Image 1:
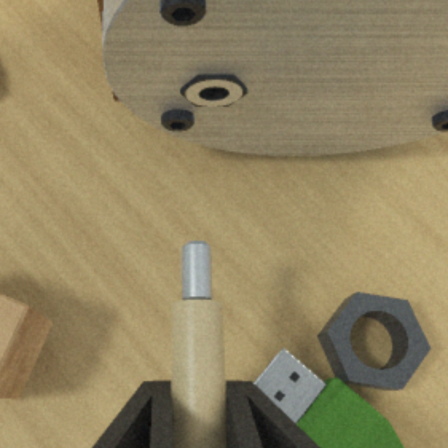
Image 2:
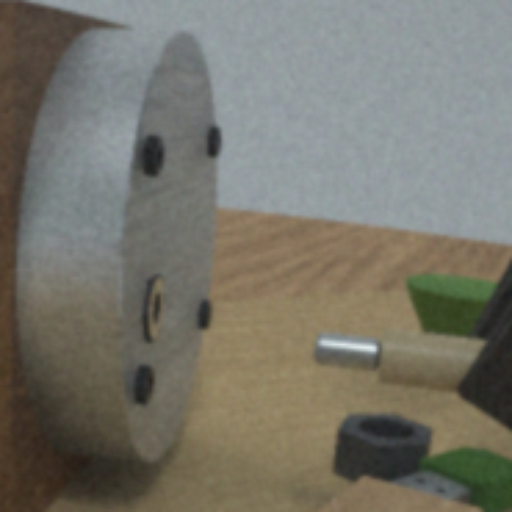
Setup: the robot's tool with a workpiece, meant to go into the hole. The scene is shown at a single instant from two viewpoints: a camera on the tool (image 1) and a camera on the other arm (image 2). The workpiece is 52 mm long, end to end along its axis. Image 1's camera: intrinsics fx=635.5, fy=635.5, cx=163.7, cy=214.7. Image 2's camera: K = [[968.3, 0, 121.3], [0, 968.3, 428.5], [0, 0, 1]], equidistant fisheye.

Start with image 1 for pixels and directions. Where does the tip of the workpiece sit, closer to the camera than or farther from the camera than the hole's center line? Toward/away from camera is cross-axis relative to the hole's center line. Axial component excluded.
farther
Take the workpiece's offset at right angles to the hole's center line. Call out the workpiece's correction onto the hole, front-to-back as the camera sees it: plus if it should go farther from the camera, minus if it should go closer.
-2.9 mm
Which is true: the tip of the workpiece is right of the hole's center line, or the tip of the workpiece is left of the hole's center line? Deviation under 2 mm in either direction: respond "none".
left
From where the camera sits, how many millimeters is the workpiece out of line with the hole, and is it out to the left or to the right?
3.8 mm, to the left
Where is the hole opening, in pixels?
(214, 93)
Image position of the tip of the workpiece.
(196, 243)
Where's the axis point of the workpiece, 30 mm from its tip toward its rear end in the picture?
(198, 416)
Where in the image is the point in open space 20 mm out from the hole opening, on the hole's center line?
(216, 193)
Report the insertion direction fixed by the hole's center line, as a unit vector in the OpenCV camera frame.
[0.00, -0.96, 0.28]
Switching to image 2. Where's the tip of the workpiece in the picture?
(315, 348)
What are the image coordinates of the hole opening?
(156, 308)
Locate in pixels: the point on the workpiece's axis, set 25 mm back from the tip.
(463, 365)
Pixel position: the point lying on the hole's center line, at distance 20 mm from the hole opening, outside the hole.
(270, 319)
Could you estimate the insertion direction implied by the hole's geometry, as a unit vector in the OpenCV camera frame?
[-0.96, -0.12, 0.24]
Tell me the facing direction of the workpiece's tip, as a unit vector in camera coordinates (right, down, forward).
[-0.96, -0.12, 0.24]
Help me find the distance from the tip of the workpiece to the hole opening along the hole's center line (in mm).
28.4 mm
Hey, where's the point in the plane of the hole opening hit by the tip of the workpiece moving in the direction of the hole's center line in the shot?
(150, 330)
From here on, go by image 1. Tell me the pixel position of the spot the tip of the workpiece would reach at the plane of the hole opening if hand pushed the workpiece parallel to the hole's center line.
(194, 101)
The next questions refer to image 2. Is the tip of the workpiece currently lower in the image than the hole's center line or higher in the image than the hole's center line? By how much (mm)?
lower, 3.9 mm
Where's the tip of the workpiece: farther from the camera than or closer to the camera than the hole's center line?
closer
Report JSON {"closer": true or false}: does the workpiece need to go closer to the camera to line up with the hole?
{"closer": false}
